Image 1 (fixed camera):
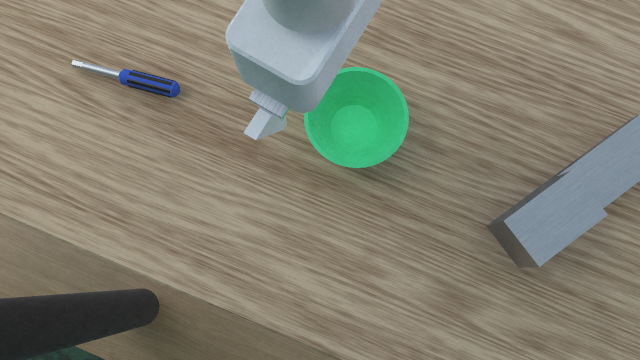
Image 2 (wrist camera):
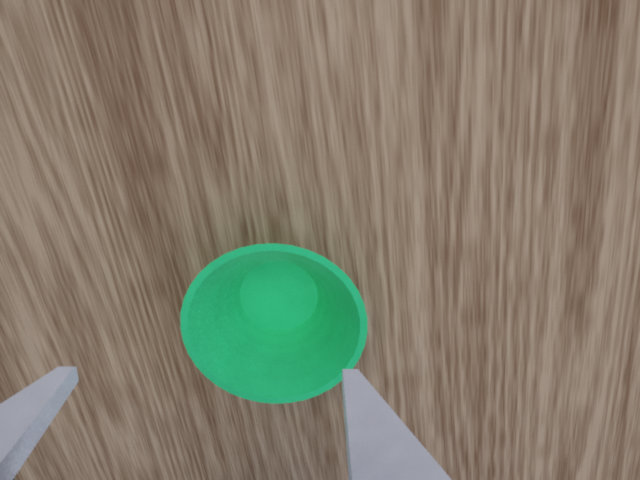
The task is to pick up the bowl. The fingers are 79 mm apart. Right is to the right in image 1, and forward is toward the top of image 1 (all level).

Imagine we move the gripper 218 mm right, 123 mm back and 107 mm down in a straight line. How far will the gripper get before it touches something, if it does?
About 214 mm
